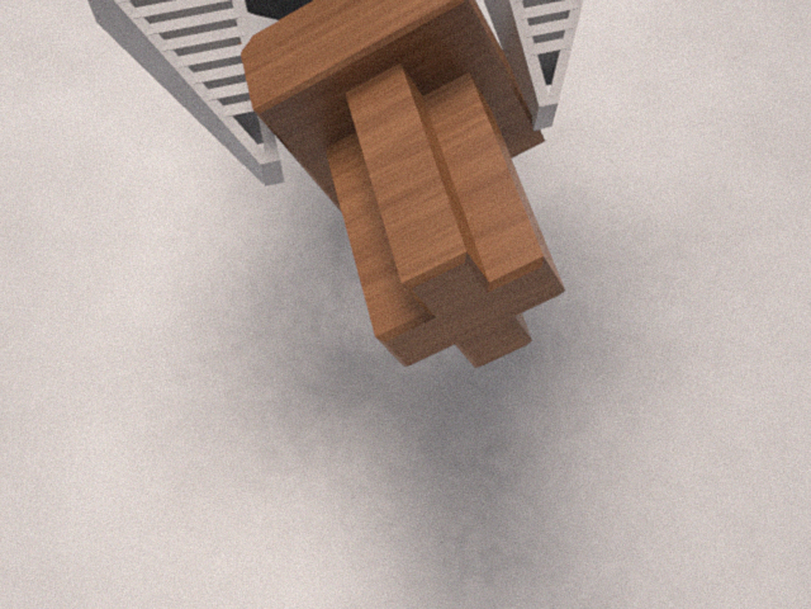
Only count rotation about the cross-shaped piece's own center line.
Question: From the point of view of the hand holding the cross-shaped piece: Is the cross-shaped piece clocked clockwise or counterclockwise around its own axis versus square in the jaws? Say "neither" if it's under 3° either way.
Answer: clockwise

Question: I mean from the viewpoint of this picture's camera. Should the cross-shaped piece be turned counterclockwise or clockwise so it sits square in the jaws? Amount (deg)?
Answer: clockwise, 23°

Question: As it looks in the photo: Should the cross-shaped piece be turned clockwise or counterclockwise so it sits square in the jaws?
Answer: clockwise

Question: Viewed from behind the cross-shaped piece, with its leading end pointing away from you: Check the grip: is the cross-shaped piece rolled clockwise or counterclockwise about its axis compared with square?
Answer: clockwise

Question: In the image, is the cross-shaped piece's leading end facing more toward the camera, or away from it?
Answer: toward
